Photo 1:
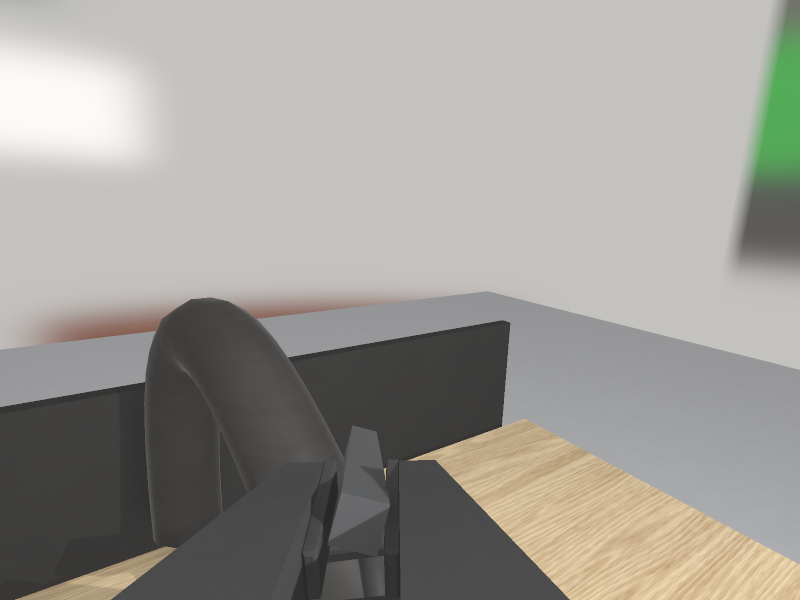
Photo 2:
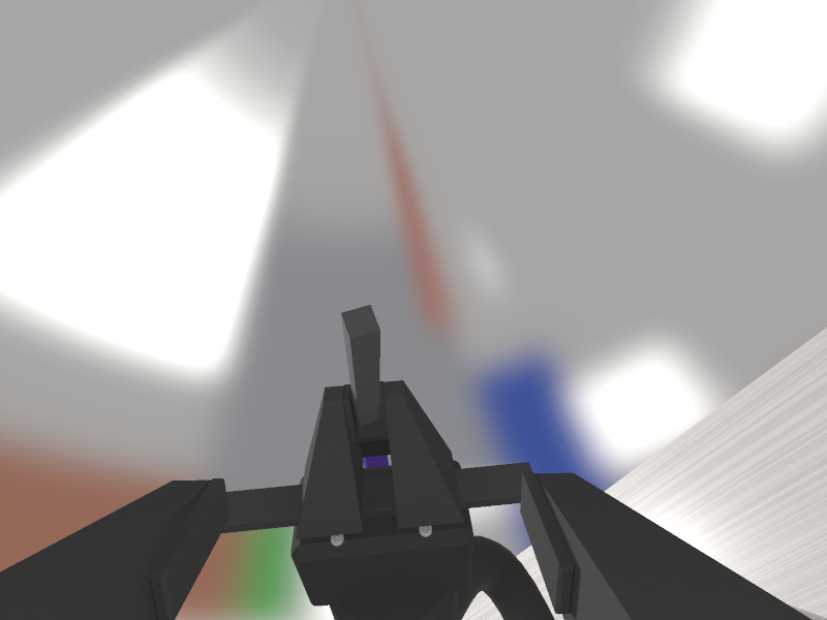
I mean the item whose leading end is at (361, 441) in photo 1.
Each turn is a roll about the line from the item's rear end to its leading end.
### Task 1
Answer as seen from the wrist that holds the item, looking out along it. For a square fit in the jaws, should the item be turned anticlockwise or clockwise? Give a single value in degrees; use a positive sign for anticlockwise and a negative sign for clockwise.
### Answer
16
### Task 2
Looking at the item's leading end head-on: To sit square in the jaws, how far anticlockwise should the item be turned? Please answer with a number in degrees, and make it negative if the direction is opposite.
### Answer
-16
